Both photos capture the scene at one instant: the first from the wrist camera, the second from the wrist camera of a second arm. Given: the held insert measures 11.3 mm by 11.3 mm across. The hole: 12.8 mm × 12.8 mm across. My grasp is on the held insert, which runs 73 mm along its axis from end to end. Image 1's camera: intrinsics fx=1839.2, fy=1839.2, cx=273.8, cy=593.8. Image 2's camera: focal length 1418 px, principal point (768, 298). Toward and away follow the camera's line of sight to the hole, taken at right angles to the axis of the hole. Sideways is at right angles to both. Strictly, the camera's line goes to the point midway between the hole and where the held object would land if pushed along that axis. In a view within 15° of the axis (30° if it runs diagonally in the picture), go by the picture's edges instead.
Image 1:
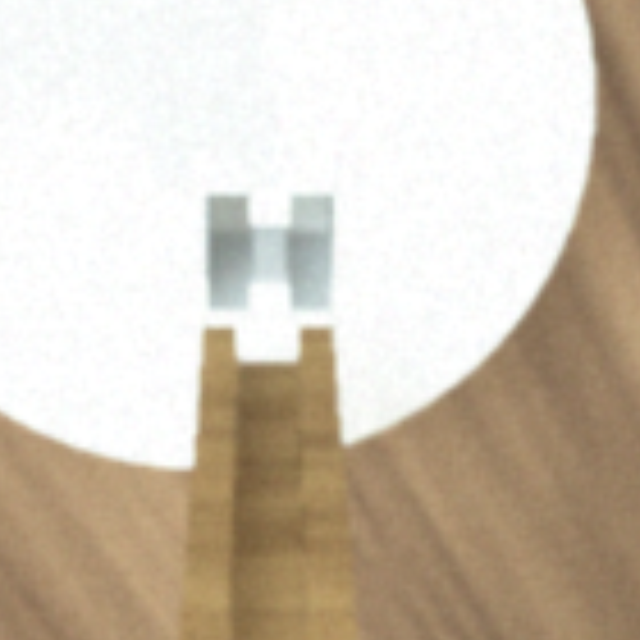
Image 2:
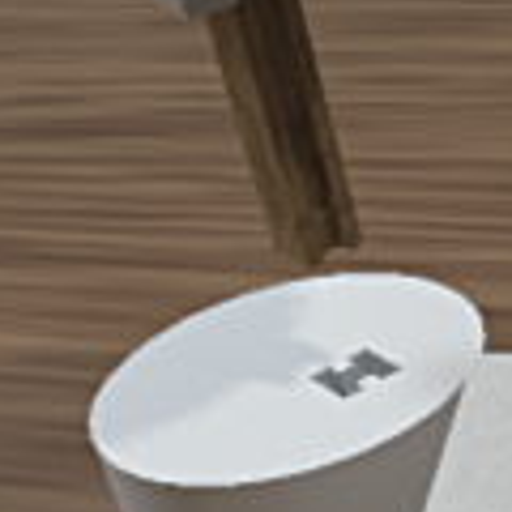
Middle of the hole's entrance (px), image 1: (269, 254)
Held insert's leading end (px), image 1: (267, 381)
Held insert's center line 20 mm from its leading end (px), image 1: (268, 503)
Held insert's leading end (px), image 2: (320, 250)
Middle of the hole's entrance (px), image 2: (355, 373)
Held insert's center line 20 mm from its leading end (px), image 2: (291, 147)
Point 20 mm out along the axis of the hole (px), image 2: (329, 279)
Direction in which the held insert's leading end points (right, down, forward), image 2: [0.09, 0.87, 0.49]
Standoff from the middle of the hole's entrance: 26.1 mm
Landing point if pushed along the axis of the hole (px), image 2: (354, 373)
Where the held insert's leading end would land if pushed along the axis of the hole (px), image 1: (267, 255)
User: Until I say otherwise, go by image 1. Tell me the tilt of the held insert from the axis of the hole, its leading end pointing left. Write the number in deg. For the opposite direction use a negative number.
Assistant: 0
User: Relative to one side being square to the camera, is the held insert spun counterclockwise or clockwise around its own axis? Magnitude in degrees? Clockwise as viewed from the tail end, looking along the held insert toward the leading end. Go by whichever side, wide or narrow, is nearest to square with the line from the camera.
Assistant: 0°
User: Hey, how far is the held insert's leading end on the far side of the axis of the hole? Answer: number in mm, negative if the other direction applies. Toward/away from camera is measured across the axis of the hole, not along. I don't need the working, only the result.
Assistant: 0.1
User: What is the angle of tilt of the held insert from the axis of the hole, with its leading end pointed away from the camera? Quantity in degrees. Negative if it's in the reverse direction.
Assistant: 0
